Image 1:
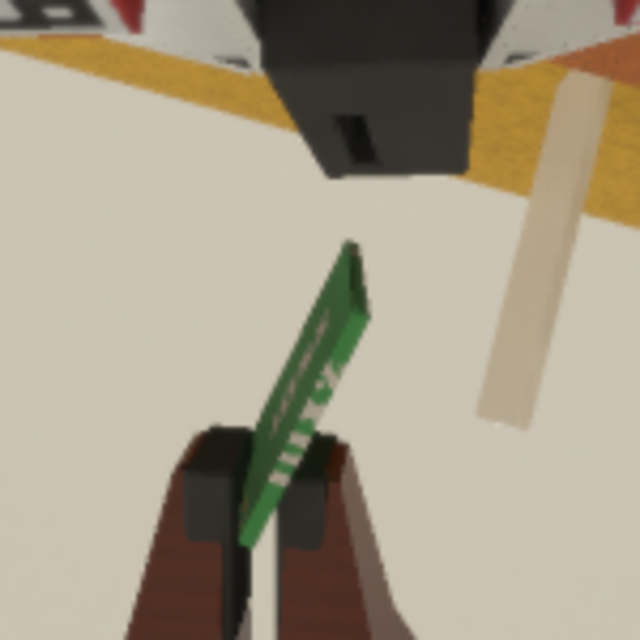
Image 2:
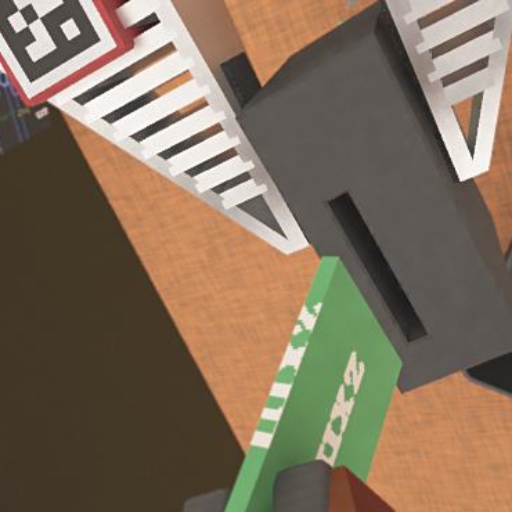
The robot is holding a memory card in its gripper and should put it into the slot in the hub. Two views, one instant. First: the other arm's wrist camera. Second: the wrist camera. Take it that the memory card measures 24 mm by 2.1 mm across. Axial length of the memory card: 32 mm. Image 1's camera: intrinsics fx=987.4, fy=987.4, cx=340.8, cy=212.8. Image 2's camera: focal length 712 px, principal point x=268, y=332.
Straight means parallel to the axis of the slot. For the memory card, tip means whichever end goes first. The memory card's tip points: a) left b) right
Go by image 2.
b
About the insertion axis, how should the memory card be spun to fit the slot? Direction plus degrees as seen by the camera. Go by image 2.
CCW 14°
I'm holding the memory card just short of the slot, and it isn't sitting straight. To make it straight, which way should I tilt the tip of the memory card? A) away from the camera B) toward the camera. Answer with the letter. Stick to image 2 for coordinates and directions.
A
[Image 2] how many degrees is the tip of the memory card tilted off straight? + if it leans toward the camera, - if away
+34°
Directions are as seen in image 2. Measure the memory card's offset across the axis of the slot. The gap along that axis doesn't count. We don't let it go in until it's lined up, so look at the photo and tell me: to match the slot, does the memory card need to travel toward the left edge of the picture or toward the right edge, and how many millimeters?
Toward the right edge, 1.2 mm
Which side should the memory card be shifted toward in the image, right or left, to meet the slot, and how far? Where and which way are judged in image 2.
Right, 1.2 mm
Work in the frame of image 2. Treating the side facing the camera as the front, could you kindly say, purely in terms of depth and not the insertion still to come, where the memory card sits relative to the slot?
In front of it
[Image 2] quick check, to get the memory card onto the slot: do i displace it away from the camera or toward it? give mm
away from the camera, 1.9 mm
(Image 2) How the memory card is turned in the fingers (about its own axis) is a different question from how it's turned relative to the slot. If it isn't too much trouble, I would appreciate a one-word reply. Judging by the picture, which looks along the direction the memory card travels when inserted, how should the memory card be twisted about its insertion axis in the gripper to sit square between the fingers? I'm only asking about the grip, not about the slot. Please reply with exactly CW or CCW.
CCW
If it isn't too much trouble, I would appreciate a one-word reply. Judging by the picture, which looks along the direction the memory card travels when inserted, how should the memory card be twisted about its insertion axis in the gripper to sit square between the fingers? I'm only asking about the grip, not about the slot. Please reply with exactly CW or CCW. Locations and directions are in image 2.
CCW
